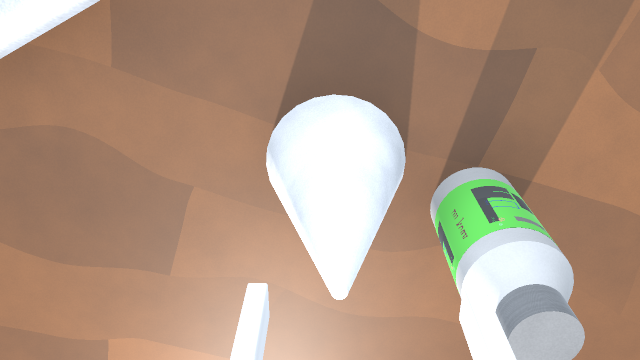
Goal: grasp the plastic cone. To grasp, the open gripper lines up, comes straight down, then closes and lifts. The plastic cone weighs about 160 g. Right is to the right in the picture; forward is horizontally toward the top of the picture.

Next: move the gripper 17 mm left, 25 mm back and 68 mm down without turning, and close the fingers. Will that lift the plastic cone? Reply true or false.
false

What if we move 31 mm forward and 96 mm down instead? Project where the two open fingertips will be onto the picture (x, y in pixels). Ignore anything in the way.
(292, 70) and (410, 70)

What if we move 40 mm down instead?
(283, 214) and (429, 215)

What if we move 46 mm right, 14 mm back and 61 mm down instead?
(420, 223) and (548, 224)

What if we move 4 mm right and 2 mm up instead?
(284, 303) and (478, 305)
